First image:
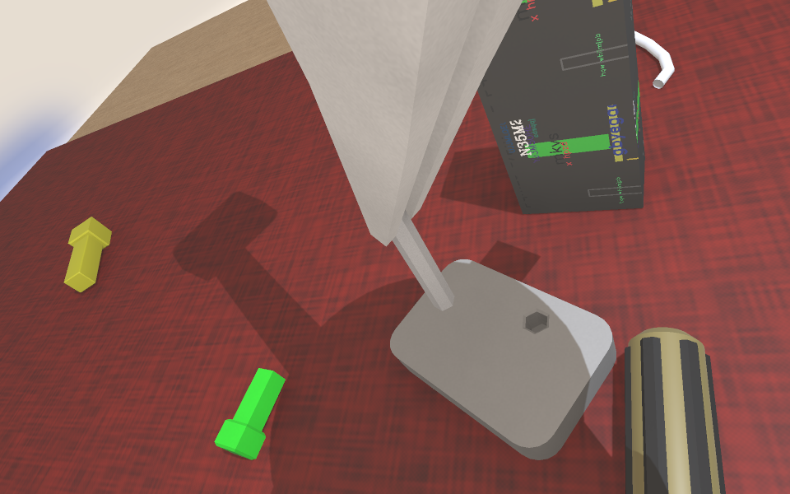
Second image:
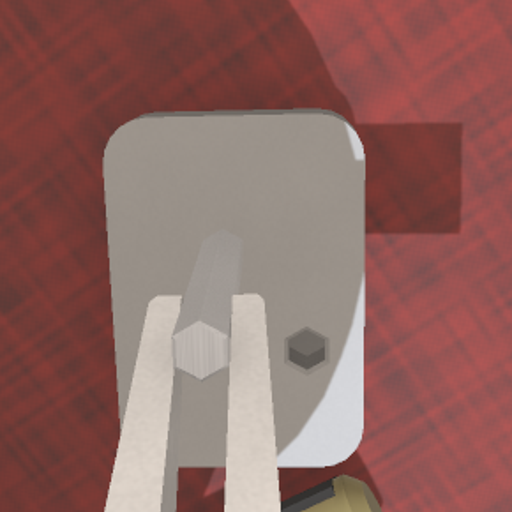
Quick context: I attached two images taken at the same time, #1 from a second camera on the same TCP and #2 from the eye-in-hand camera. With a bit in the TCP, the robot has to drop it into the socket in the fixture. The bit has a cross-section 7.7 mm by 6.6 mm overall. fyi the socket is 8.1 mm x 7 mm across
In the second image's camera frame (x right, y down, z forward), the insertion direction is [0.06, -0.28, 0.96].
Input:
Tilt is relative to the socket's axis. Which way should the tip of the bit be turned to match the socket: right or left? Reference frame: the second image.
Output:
Right

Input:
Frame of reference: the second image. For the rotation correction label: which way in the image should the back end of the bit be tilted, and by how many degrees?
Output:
Left, 2°

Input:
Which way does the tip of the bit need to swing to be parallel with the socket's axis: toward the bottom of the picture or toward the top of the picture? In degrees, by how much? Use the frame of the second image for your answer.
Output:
0°

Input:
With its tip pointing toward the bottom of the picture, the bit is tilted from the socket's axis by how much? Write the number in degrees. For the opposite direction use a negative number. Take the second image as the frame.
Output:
0

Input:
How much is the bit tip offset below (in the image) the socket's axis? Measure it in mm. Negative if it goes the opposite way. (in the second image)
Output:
-22.7

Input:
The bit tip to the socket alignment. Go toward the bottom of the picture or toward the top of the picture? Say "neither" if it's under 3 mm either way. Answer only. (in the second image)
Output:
down
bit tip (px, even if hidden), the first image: [444, 302]
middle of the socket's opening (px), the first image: [535, 320]
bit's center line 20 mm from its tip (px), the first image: [423, 267]
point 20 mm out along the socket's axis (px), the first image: [521, 288]
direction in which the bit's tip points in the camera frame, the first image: [0.40, 0.62, 0.67]
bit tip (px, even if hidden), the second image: [223, 250]
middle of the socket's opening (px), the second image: [306, 351]
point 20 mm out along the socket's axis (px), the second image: [306, 387]
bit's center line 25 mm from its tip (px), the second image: [214, 287]
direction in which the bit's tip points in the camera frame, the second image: [0.03, -0.28, 0.96]
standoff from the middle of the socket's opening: 14.9 mm
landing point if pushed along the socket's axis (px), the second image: [229, 233]
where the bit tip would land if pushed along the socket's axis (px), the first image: [459, 323]
